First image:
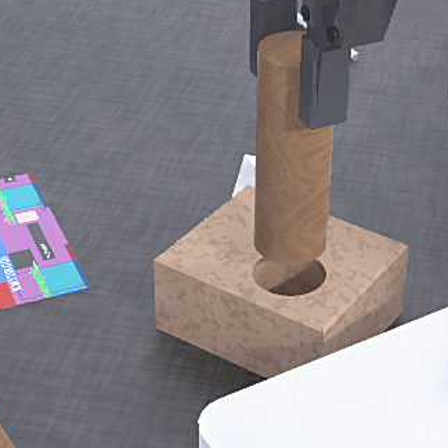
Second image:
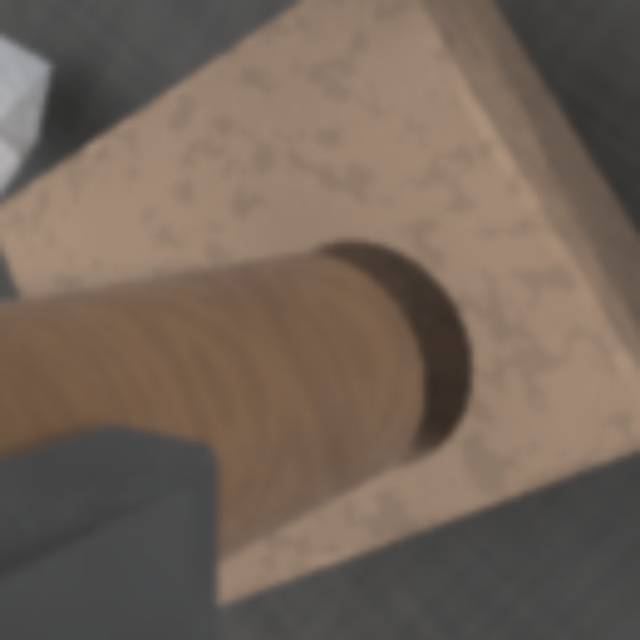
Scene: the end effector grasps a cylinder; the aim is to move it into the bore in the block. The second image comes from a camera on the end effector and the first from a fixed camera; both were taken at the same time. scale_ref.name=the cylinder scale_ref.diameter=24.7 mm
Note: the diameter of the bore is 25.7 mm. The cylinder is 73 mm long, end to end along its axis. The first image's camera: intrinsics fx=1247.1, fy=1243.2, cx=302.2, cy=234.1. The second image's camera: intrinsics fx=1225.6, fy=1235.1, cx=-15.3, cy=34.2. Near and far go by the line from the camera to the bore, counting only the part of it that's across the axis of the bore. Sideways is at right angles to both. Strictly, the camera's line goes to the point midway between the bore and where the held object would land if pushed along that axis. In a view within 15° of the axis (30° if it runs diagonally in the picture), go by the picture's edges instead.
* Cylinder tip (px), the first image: (290, 242)
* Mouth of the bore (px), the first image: (289, 273)
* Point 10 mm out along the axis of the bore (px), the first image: (290, 249)
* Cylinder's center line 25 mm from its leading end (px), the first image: (292, 181)
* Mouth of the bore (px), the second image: (360, 353)
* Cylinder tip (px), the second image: (310, 369)
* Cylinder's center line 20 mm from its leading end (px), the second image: (218, 400)
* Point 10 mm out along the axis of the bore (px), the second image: (323, 365)
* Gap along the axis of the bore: 12.9 mm
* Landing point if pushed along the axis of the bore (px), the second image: (359, 352)
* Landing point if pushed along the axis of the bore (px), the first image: (289, 272)
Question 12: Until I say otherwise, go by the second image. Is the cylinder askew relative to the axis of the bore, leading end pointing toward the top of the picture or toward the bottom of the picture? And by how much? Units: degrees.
0.0 deg
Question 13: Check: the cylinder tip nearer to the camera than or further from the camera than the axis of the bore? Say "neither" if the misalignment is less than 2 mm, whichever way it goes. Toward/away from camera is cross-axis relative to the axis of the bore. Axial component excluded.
neither
